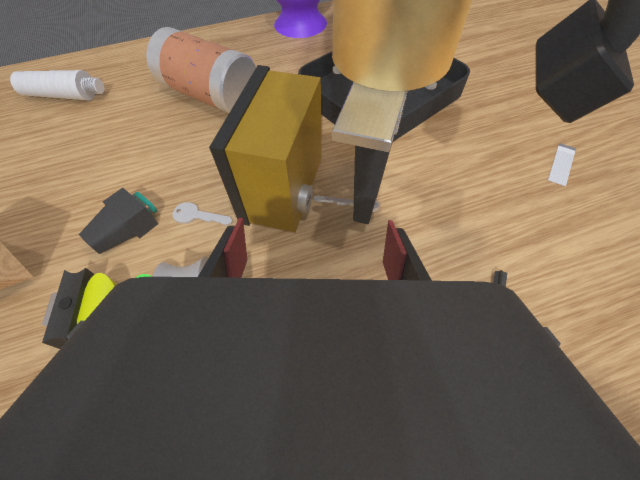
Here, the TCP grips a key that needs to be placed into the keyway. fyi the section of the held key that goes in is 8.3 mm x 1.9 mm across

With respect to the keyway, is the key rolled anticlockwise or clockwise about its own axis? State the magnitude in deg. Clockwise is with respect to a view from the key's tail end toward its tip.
Unclear from this view: probably between 46.0 deg clockwise and 2.0 deg clockwise. A closer look or another angle would help.
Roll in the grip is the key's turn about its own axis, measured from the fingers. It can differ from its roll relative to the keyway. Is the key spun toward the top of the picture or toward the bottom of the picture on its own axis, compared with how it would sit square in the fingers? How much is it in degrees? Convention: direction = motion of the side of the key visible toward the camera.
Can't tell exactly from this view: probably between 42.0 deg up and 2.0 deg down. I'd look again from closer, or from another side.
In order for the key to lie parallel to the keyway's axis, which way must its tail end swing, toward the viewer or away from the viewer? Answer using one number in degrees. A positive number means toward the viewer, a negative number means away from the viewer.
3.2
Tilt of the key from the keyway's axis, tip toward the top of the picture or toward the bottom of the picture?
Down
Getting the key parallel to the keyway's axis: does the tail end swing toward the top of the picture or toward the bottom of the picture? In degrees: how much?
3.7 deg down
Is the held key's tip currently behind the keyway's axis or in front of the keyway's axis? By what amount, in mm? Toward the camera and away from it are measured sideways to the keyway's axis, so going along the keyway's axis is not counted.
Hard to tell from this view: probably between 12 mm in front and 5 mm behind. I'd look again from closer, or from another side.
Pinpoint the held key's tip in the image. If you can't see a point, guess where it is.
(313, 198)
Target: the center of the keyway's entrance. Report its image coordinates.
(309, 199)
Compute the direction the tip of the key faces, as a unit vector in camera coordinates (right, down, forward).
[-0.98, -0.14, 0.10]
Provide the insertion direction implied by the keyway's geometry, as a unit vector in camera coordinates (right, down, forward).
[-0.97, -0.21, 0.15]
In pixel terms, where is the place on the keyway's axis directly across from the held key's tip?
(312, 200)
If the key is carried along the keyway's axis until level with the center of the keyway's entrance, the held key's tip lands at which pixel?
(310, 197)
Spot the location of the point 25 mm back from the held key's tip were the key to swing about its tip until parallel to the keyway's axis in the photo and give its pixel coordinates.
(344, 204)
